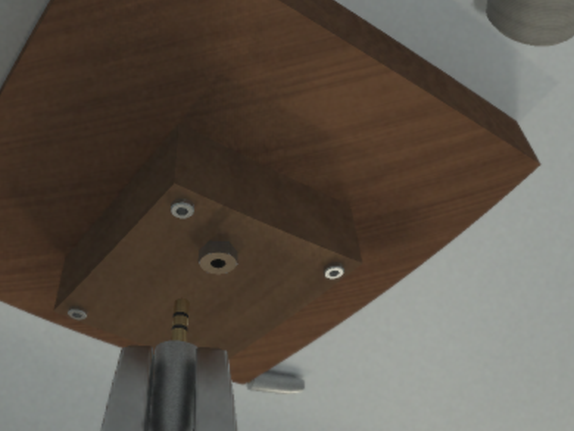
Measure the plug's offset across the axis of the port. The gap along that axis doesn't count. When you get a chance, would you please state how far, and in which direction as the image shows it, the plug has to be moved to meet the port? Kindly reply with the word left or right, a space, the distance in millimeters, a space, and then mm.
right 8.2 mm
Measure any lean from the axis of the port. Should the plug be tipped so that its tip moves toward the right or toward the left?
Its tip should move toward the left.
